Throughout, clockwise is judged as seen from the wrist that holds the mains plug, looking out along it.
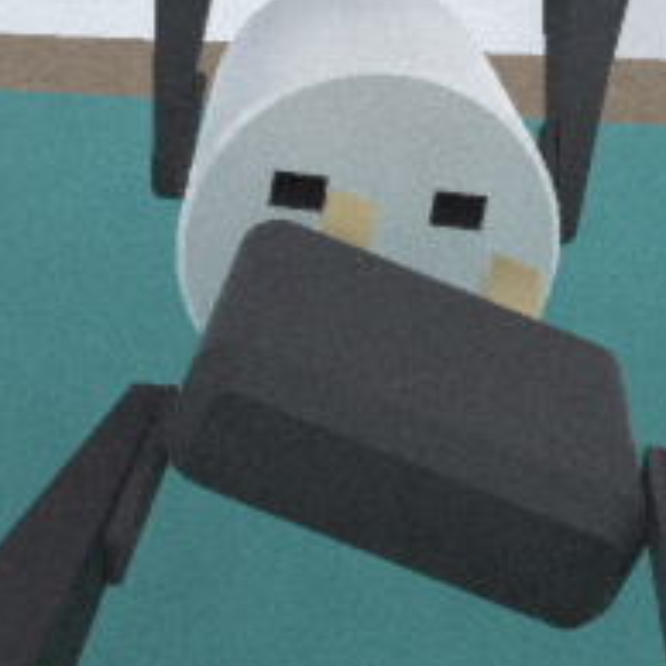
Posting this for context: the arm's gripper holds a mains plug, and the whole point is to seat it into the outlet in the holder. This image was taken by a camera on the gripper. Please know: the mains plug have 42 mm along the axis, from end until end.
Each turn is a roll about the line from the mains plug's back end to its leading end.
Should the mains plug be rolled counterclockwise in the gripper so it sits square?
yes
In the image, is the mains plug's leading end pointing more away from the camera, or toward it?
away
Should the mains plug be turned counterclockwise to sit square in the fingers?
yes
